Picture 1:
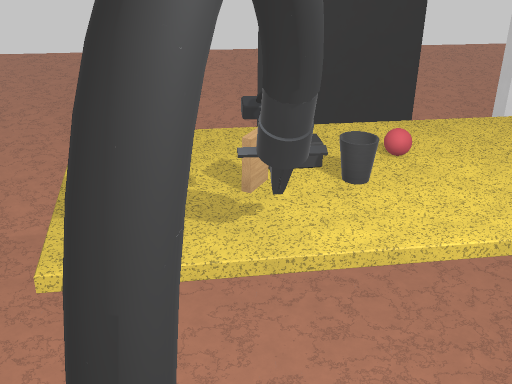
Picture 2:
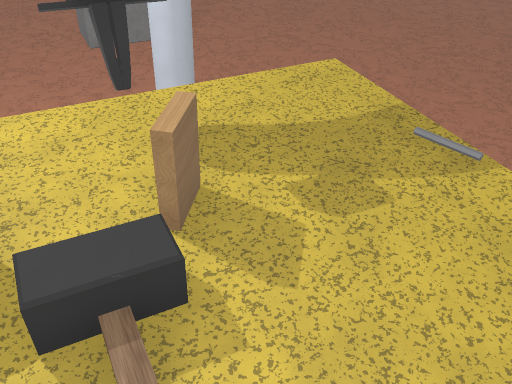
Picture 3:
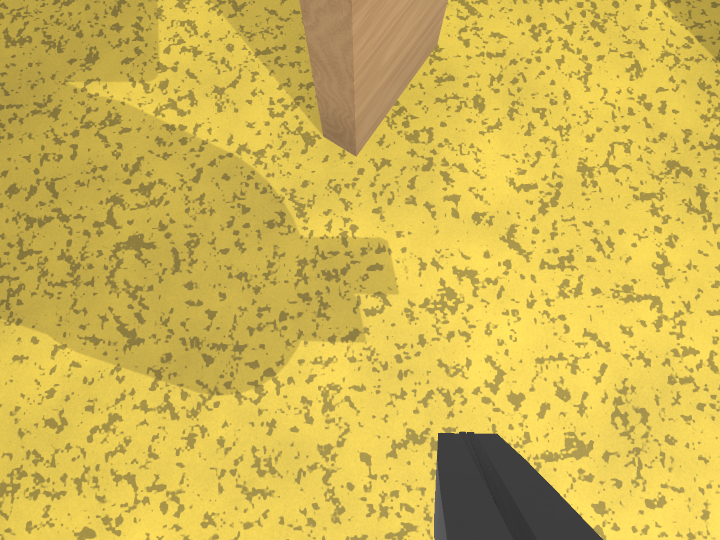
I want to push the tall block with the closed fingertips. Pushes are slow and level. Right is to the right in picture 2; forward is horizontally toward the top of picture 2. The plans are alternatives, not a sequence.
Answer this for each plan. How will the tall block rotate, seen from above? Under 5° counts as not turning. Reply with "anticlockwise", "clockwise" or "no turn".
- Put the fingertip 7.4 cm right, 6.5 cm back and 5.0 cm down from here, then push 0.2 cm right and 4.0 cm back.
no turn
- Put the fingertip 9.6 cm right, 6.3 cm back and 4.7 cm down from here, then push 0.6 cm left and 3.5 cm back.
no turn
